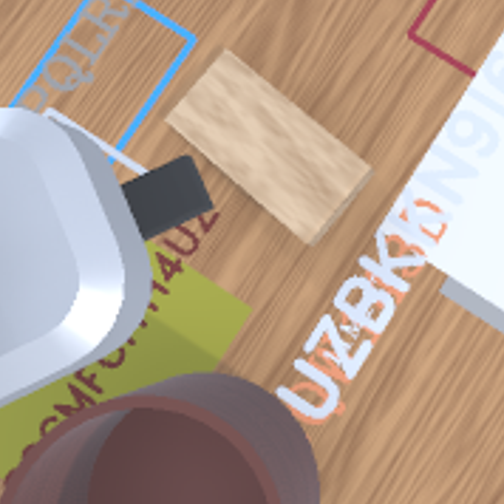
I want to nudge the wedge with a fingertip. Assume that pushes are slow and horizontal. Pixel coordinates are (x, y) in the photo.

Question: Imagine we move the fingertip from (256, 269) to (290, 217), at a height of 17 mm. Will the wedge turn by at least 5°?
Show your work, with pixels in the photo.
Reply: In the photo, it goes mostly up.
The center of mass is at (286, 160). Projected to the push's height, it's at (282, 157).
The push's line passes right of the center of mass.
Pushing up, right of the center of mass, turns it counterclockwise.
Answer: Yes.
